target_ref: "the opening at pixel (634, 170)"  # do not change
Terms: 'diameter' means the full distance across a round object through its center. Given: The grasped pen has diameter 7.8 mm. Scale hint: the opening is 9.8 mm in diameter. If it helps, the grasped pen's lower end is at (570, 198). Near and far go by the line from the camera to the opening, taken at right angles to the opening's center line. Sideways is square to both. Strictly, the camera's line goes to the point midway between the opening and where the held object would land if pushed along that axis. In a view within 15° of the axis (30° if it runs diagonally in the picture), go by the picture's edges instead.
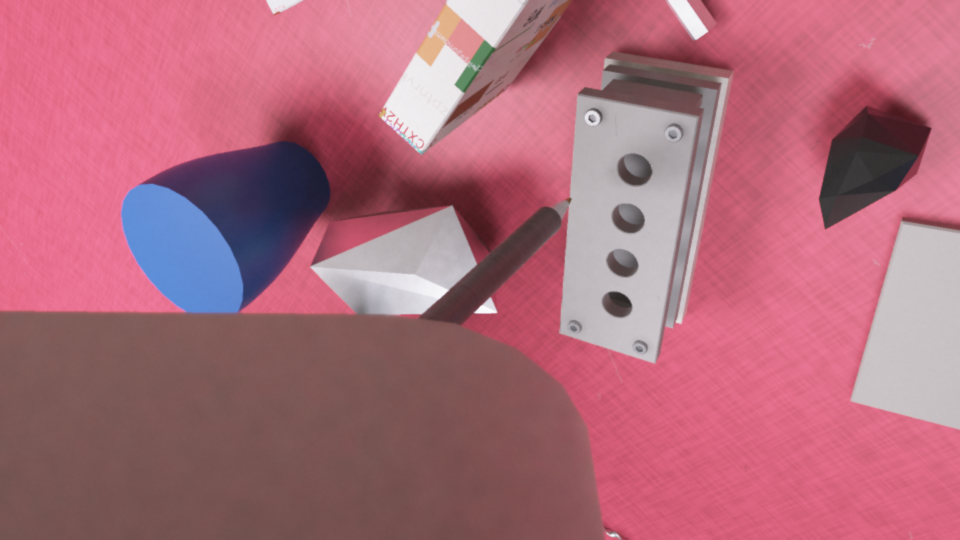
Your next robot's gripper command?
Tilt the grasped pen's rear end 4° to the right, pivoting on its leading end. Move the grasped pen 8.9 mm to the right and 13.3 mm nearer to the camera. Then slide it straight in.
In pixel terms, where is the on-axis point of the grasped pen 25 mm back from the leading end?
(530, 236)
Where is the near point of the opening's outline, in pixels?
(644, 158)
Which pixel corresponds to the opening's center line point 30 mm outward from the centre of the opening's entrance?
(597, 219)
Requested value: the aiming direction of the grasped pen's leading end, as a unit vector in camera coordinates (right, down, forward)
[0.50, -0.46, 0.73]
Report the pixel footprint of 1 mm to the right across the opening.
3.6
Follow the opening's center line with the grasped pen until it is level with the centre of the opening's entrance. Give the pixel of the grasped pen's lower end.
(584, 182)
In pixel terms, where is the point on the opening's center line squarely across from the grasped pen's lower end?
(621, 186)
